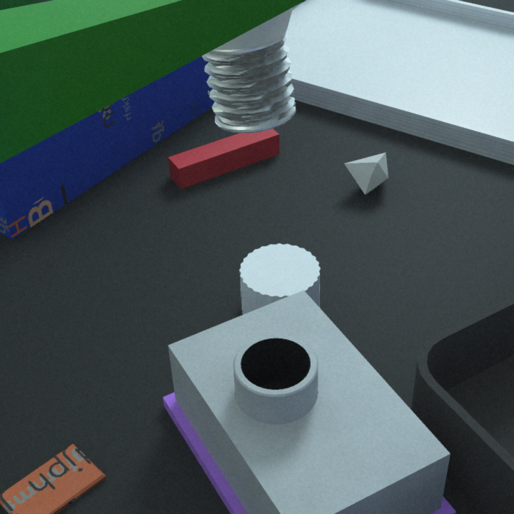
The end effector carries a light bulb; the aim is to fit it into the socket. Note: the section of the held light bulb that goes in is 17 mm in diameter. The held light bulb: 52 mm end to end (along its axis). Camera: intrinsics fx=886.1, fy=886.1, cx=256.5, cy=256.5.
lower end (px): (255, 116)
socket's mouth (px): (275, 363)
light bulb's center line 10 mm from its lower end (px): (248, 69)
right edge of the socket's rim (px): (310, 362)
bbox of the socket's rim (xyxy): [240, 338, 310, 389]
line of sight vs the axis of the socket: 43 degrees
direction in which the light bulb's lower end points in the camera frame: [0.14, 0.84, 0.52]
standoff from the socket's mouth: 70 mm
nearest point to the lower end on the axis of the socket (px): (269, 122)
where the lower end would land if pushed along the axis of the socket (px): (264, 357)
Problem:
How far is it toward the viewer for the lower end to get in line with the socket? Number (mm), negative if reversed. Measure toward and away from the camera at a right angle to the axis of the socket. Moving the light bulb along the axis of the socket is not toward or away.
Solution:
2
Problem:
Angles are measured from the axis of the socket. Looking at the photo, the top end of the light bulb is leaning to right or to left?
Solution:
left
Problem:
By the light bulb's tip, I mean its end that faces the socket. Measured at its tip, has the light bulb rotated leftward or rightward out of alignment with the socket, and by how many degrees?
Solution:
Rightward, 6°
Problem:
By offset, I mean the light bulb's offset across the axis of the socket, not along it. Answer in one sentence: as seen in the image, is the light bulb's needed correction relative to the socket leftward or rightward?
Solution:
Its needed correction is rightward.
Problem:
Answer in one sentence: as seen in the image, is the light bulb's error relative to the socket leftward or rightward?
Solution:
Its error is leftward.
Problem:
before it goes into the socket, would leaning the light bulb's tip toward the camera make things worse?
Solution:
yes
